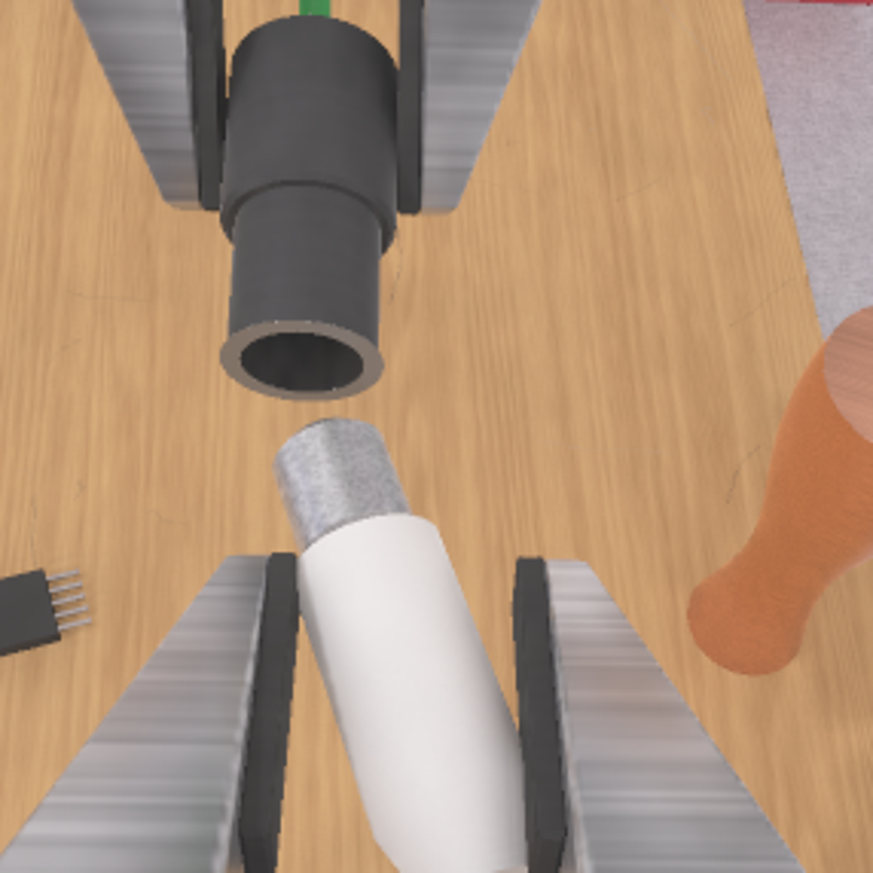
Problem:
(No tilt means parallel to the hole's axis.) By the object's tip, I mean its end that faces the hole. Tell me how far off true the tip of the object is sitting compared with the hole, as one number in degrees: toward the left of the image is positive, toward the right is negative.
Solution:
18°
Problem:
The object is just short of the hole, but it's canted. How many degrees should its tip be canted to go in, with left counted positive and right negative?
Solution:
-18°
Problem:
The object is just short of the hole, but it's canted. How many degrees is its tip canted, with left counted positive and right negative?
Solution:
+18°
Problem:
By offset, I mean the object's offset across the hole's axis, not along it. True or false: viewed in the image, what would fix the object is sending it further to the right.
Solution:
False
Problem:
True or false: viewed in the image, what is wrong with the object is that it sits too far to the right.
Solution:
True
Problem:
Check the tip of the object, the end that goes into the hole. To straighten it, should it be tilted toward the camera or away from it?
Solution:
Toward the camera
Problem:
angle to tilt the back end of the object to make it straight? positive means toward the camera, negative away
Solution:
-12°
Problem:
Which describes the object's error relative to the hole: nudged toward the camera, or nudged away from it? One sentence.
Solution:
It's nudged away from the camera.
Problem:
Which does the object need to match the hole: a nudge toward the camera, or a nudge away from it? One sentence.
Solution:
It needs a nudge toward the camera.
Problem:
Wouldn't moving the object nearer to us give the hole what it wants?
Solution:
Yes
